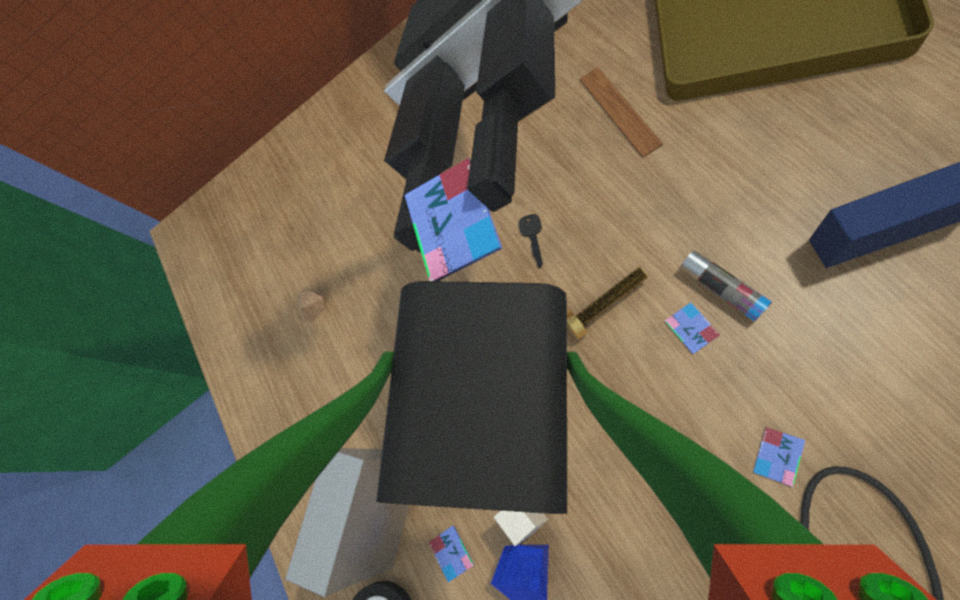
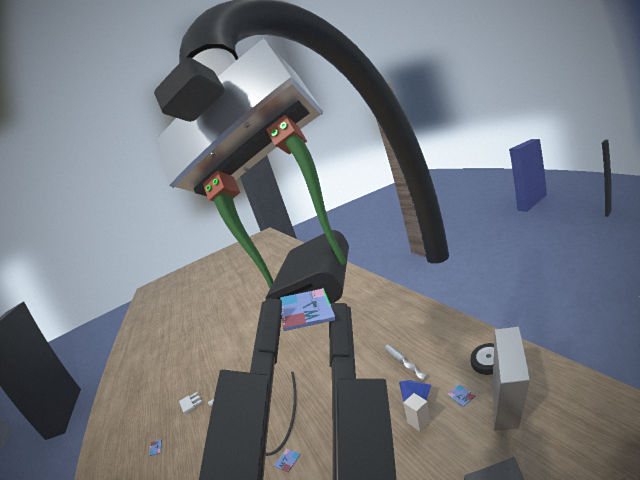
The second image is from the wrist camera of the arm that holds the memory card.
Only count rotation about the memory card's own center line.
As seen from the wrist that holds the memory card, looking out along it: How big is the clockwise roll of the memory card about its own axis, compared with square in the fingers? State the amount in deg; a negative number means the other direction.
-13.8
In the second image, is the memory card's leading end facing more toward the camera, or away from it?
Away
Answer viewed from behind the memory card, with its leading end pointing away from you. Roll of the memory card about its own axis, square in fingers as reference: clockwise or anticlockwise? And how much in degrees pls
13.8° anticlockwise
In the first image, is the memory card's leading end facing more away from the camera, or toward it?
Toward
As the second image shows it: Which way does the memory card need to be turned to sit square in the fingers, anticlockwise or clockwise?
Clockwise
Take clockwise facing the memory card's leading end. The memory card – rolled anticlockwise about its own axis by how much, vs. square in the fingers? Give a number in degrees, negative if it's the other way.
-13.8
